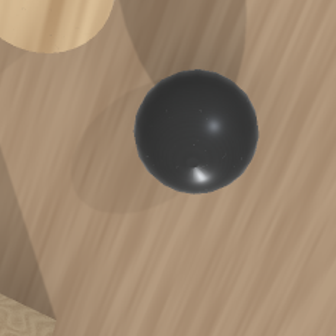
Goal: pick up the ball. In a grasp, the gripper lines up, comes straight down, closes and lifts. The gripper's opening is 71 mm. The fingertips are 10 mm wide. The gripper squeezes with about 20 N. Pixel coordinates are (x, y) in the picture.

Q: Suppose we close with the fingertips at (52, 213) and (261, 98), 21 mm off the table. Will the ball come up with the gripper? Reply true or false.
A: true
